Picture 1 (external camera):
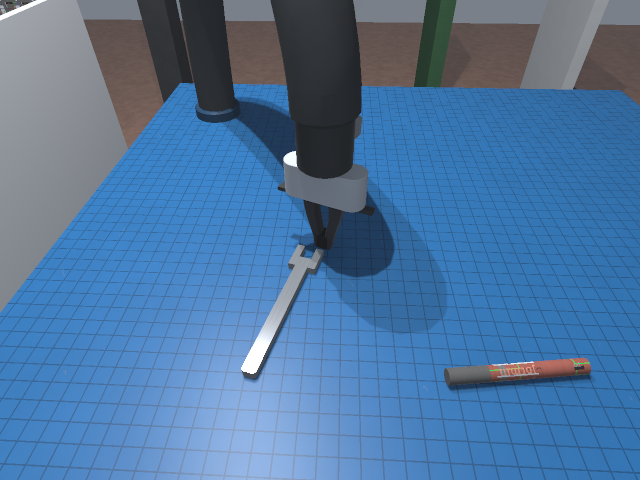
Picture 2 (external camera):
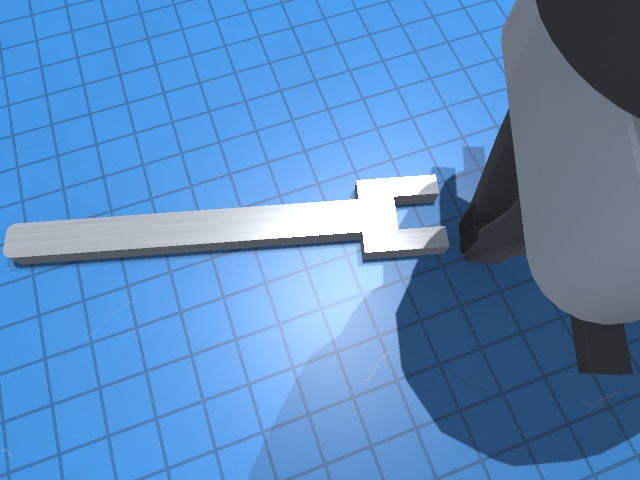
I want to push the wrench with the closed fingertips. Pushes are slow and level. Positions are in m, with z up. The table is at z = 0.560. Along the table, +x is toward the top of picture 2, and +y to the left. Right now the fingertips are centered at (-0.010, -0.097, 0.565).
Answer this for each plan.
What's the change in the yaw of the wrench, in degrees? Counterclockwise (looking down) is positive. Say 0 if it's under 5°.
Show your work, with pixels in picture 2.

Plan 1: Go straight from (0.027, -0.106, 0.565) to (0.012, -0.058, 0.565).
Center of mass: (248, 227)
Path: (488, 164) to (387, 193)
Looking along the push, its line passes 0.003 m left of the center of mass.
That leaves almost no lever to turn it.
Answer: 0
